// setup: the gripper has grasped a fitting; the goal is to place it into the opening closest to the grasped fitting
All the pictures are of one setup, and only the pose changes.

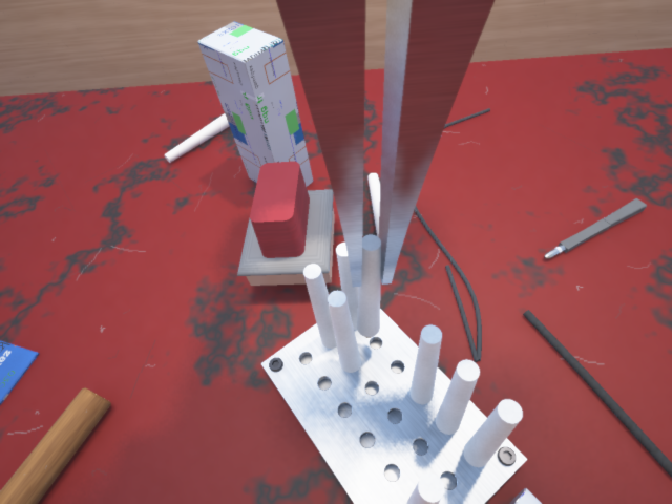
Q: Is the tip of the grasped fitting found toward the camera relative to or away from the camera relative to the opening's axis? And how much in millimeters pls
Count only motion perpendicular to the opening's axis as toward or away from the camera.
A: toward, 1.7 mm

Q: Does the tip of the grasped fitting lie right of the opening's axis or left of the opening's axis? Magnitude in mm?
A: left, 3.1 mm

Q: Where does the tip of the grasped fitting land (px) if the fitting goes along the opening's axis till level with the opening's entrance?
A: [369, 346]

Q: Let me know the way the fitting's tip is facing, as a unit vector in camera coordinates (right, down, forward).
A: [0.05, 0.61, 0.79]

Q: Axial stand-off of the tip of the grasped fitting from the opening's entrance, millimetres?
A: 14.8 mm

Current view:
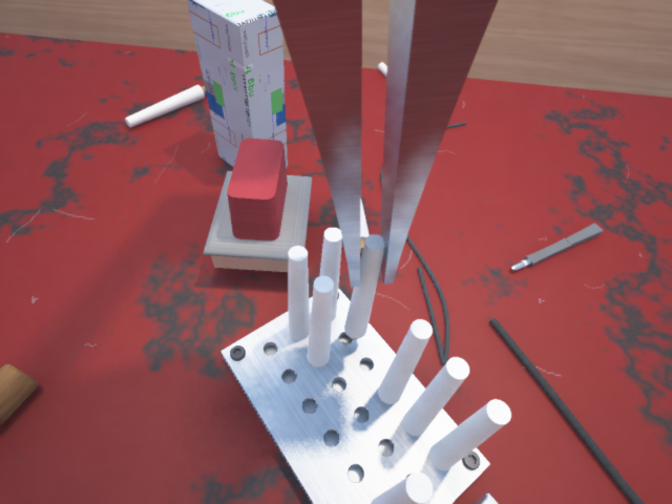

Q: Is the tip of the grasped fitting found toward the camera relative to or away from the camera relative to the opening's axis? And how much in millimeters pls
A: toward, 0.5 mm

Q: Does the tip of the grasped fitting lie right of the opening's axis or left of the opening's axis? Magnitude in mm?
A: right, 3.5 mm

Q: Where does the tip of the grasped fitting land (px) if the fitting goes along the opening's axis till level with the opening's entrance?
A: [352, 340]

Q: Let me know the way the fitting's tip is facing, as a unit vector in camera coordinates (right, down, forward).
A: [-0.07, 0.62, 0.78]

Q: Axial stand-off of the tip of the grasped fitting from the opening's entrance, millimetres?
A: 6.3 mm
